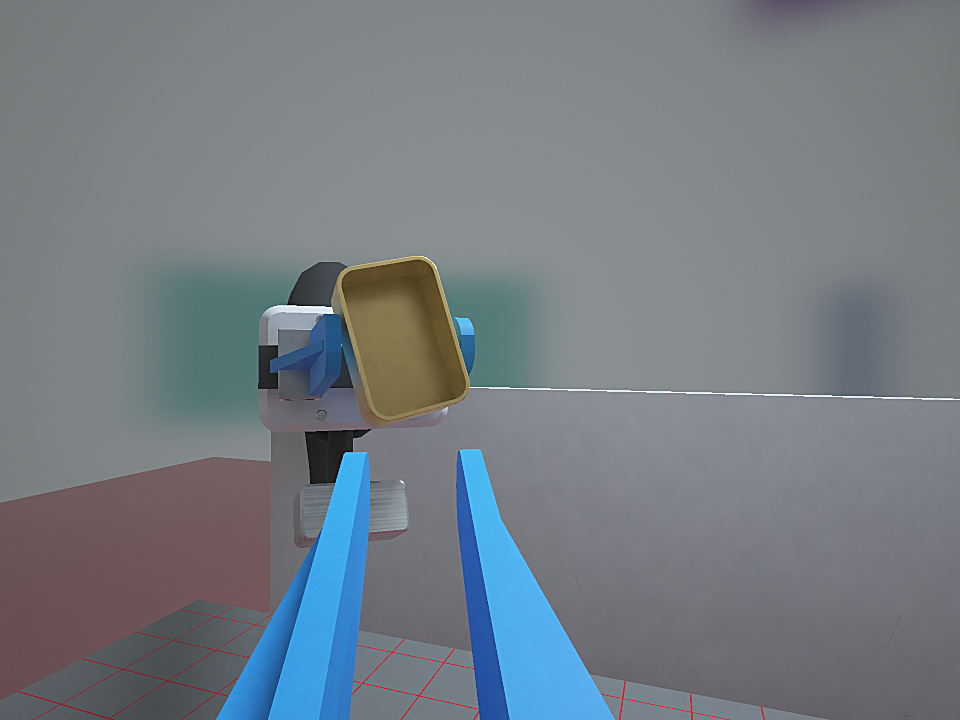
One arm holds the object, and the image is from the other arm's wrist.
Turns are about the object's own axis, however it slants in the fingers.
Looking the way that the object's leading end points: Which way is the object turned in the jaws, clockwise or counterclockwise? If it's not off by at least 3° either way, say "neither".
Clockwise

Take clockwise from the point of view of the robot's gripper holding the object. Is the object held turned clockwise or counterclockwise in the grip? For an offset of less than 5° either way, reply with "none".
Clockwise

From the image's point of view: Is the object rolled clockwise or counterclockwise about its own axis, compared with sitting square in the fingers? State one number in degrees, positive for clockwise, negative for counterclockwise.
-13
